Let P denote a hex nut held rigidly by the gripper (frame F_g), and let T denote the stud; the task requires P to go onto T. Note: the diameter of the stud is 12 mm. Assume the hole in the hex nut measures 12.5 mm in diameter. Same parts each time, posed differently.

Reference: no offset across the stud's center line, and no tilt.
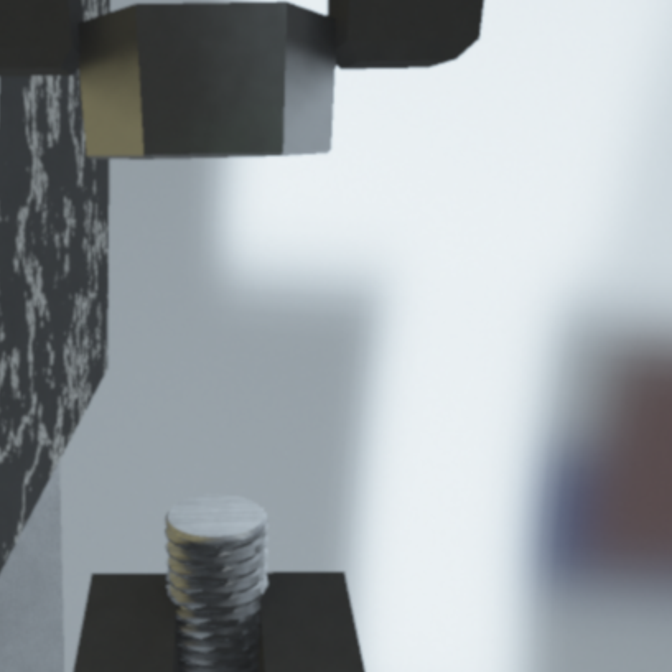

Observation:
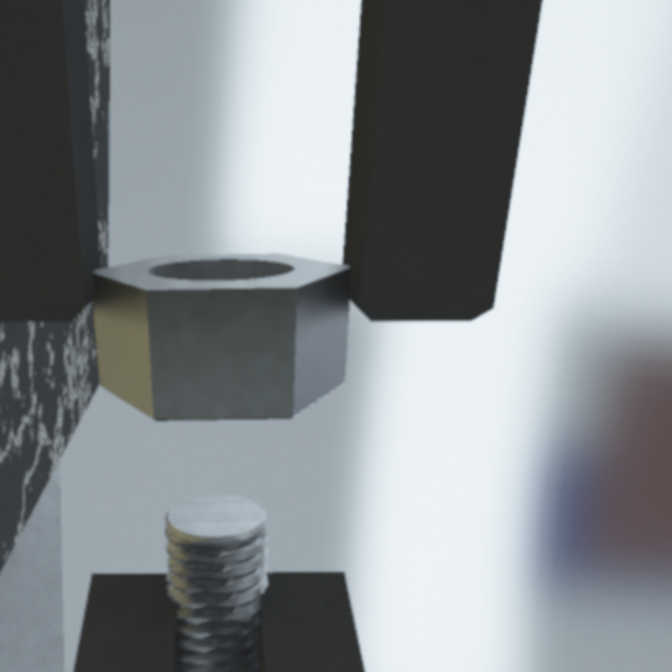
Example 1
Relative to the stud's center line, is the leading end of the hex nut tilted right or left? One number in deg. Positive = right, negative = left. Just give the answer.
0.0
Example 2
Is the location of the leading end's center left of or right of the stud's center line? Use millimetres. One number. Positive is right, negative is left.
0.8
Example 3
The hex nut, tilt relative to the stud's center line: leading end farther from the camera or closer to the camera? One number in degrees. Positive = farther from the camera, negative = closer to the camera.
0.0
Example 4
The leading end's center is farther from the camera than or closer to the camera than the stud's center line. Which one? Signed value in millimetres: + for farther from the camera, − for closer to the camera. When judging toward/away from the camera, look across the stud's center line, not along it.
-9.6
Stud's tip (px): [216, 514]
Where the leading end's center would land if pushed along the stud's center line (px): [224, 555]

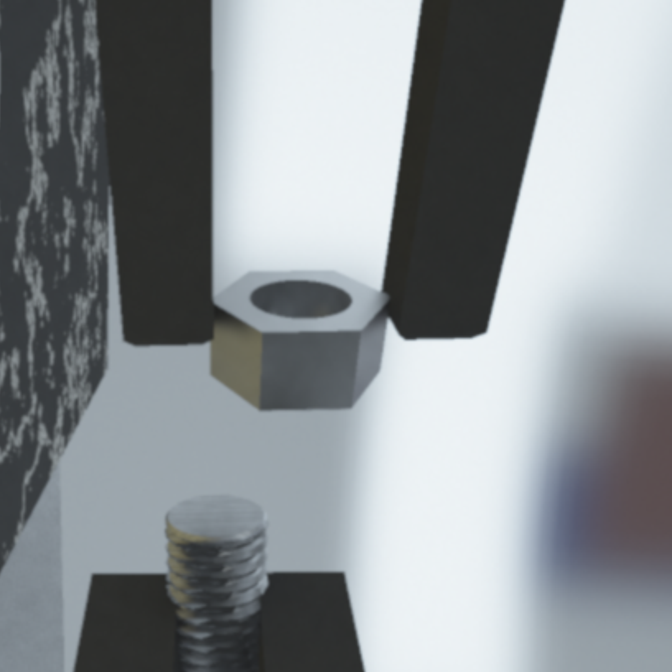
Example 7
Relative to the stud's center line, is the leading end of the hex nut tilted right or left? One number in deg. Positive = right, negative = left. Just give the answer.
-1.4
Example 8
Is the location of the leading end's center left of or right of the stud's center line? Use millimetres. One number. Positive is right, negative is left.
9.4
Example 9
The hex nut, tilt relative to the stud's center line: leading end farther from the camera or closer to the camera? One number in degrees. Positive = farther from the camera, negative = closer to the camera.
11.2
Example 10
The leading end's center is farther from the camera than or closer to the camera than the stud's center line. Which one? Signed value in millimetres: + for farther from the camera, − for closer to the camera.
20.6
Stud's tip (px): [216, 514]
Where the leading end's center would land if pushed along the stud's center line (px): [292, 449]

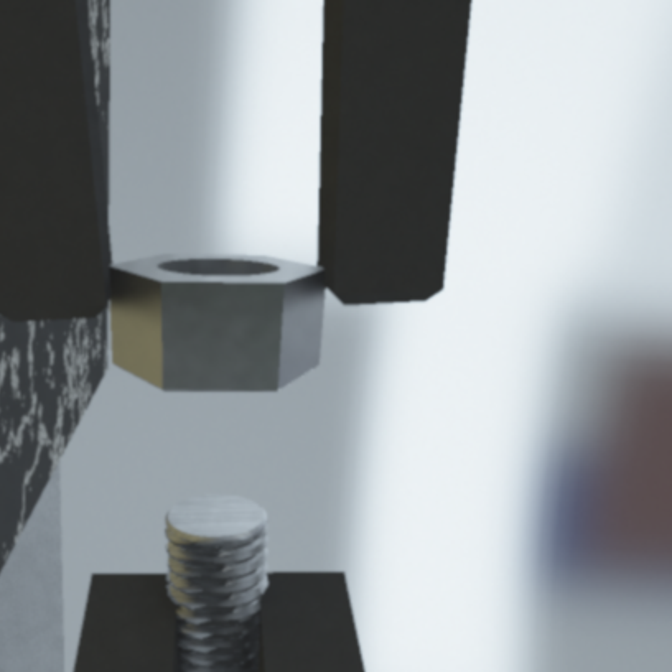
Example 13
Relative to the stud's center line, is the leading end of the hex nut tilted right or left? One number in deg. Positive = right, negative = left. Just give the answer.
-2.1
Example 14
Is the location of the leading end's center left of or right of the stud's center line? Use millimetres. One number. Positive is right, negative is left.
0.3
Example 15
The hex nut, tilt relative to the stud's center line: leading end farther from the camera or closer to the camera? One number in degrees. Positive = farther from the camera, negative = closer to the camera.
-0.1
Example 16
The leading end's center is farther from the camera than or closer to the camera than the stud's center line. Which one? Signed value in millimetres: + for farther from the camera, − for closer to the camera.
3.5
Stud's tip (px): [216, 514]
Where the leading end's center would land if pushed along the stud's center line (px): [218, 501]

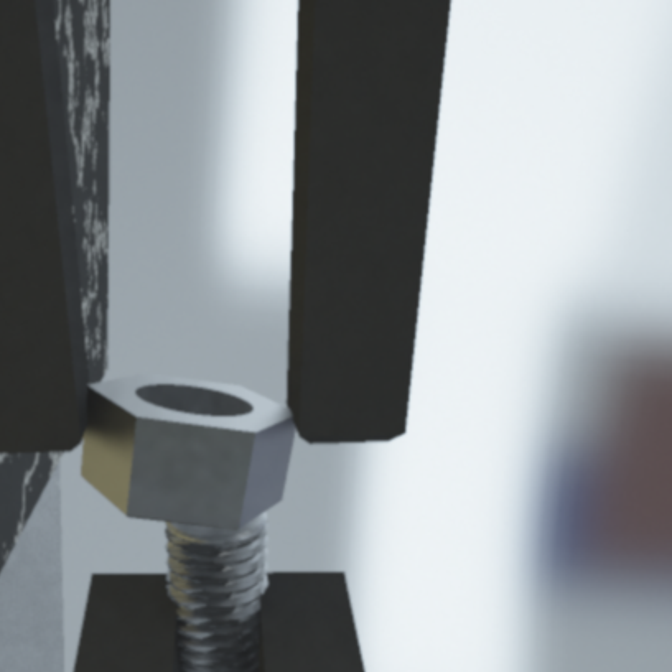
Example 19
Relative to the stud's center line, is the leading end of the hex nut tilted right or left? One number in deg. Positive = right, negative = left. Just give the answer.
-9.5
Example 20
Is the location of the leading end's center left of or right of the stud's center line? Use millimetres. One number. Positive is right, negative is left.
-3.7
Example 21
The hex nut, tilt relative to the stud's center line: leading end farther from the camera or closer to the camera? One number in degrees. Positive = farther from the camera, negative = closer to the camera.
-3.7
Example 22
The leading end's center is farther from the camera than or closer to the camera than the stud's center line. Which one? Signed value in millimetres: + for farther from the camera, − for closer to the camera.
-1.0
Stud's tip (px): [216, 514]
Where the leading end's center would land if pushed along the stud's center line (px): [183, 519]

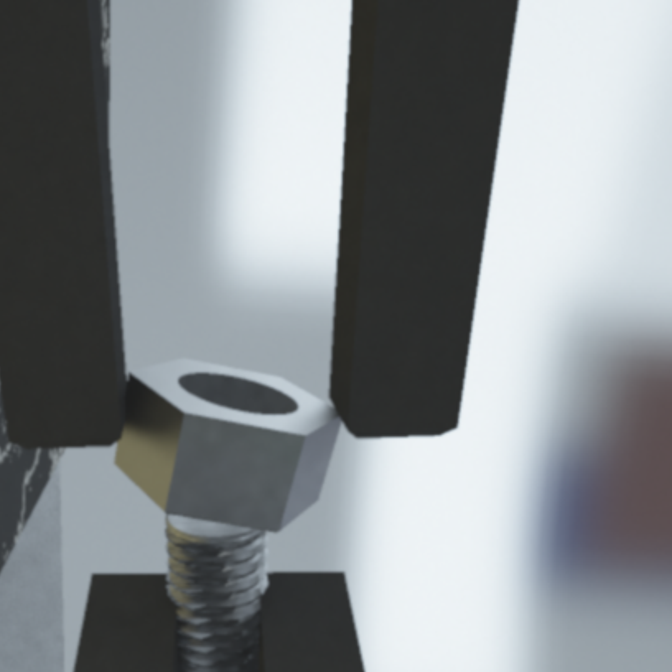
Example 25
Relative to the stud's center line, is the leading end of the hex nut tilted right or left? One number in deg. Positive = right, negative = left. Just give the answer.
-12.9
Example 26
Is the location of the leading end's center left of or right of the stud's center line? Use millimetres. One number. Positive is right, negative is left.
0.2
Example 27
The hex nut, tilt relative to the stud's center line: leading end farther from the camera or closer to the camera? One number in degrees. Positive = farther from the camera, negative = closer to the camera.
-0.7
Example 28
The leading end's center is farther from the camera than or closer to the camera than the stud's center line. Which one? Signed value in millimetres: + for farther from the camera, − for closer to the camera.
-3.0
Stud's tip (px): [216, 514]
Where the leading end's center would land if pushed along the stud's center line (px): [217, 526]

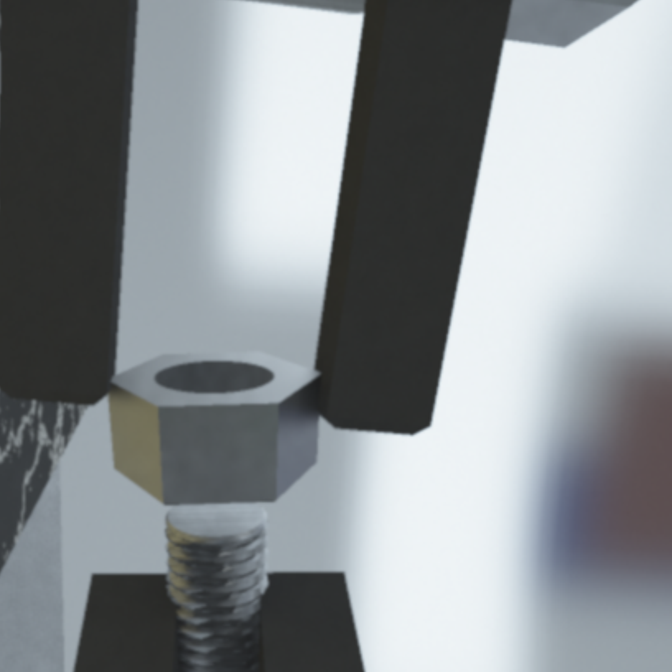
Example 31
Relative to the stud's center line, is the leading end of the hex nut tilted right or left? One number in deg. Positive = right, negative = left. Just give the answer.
0.0
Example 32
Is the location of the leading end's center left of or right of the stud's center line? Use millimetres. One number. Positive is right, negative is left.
0.1
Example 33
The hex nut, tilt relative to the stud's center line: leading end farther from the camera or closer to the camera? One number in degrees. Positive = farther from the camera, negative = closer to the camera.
0.0
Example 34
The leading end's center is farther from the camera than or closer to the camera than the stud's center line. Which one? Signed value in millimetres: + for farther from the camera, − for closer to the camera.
0.0
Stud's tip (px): [216, 514]
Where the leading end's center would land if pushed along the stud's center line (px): [216, 514]

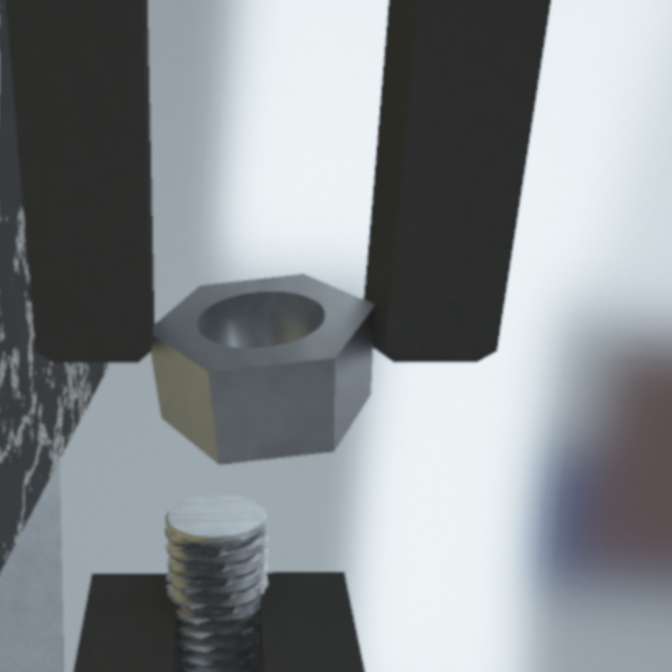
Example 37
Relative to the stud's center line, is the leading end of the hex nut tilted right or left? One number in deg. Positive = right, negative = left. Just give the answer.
4.1
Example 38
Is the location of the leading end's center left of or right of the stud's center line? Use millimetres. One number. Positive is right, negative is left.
5.5
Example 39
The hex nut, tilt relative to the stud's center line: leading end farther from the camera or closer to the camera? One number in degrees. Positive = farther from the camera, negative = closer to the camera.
13.2
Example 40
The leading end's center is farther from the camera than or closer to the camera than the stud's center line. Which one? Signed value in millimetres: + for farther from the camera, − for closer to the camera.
0.4
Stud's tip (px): [216, 514]
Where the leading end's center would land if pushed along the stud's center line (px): [264, 512]
